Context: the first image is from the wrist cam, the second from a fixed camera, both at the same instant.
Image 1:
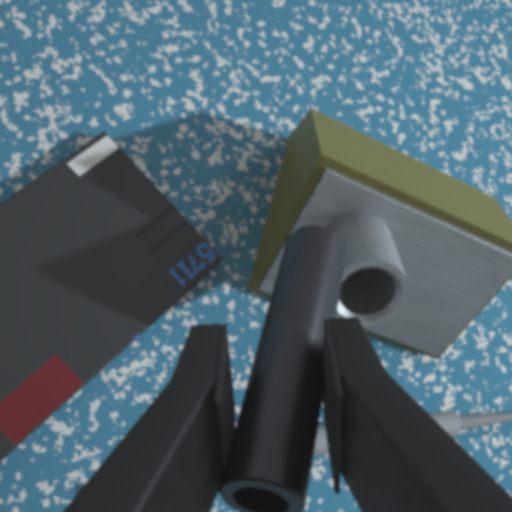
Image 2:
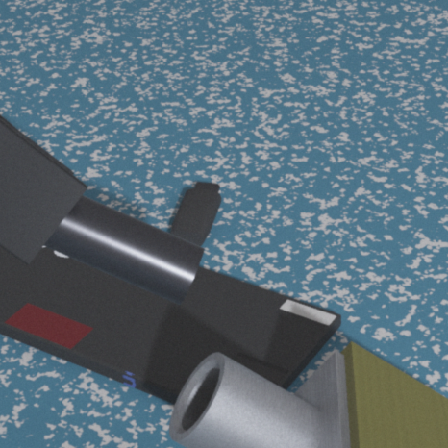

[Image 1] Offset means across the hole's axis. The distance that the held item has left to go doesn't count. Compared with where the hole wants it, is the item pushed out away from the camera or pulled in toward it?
Pulled in
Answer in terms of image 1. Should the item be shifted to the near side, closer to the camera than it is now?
No
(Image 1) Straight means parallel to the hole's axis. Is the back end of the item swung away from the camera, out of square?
Yes
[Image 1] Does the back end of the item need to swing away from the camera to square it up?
No
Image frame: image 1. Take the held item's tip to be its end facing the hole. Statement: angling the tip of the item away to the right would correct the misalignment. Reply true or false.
false
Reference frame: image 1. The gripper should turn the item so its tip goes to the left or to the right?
So the tip goes to the left.
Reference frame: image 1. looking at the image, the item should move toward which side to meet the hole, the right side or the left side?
the right side
